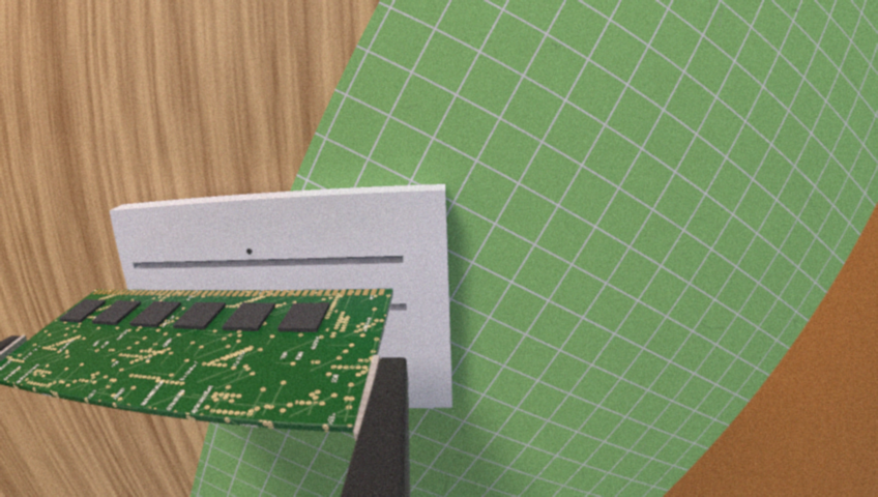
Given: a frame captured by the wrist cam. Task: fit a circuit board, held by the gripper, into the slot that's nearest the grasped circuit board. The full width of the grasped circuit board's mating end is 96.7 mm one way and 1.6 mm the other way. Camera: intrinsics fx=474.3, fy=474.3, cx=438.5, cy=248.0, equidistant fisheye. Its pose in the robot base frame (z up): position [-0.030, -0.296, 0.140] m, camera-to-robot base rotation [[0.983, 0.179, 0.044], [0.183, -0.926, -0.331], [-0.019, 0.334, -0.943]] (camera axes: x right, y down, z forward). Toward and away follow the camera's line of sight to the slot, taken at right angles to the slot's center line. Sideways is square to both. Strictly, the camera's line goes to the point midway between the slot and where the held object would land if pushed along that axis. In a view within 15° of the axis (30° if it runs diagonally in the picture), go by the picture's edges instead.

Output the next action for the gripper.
It's lined up and straight, so guide it straight in.

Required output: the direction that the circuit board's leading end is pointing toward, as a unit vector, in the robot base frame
[0.00, 0.01, -1.00]

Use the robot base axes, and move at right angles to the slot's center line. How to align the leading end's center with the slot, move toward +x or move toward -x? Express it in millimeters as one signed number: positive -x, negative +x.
-0.1

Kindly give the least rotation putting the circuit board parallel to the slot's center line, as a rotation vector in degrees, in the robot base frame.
[0, 0, 0]

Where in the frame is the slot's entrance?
[251, 263]

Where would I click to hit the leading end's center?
[222, 292]

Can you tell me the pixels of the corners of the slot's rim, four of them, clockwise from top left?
[136, 262], [397, 255], [397, 263], [137, 268]

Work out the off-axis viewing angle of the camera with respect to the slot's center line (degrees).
31.6°

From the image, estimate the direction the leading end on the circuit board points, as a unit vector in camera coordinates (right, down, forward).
[0.02, -0.34, 0.94]

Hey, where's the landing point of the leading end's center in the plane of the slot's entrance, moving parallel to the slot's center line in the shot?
[251, 263]

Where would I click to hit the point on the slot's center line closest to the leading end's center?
[222, 292]

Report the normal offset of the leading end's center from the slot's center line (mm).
0.2 mm
